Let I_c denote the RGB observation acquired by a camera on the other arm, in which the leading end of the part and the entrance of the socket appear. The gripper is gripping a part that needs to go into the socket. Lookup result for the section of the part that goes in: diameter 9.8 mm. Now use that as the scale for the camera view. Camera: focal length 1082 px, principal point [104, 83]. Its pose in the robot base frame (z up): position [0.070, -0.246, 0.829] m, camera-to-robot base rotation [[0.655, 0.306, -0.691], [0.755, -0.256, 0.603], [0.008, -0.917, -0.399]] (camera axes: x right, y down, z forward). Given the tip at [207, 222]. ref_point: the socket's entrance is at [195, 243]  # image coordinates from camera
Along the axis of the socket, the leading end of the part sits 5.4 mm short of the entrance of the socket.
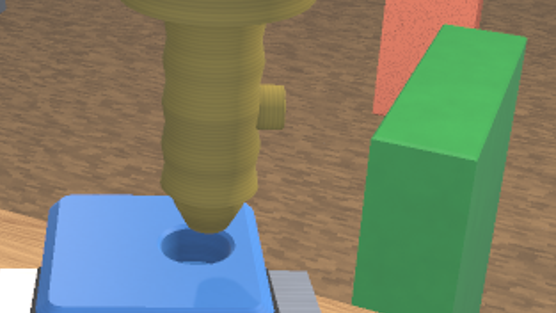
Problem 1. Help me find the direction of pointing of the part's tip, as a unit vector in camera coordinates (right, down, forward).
[0.01, 0.91, 0.41]
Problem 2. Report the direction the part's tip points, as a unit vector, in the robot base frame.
[0.00, 0.02, -1.00]
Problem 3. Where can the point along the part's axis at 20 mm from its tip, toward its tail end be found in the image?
[212, 90]
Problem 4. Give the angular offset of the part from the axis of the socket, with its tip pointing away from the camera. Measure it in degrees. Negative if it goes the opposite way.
1
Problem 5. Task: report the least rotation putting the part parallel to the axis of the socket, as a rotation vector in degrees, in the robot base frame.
[0, 0, 0]
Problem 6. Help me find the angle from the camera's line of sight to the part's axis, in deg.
59°
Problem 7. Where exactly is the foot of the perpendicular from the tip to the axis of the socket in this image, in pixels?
[196, 210]
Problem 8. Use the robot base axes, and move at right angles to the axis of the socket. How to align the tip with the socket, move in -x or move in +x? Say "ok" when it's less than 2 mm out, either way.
-x
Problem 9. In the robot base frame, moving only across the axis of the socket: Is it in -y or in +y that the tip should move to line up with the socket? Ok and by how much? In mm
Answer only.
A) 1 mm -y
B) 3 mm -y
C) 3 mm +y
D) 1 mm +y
D
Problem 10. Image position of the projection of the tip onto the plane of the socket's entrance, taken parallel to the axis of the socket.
[206, 255]
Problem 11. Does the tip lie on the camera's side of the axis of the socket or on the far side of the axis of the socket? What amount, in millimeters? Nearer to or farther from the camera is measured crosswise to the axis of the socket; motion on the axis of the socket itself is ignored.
camera's side, 3 mm
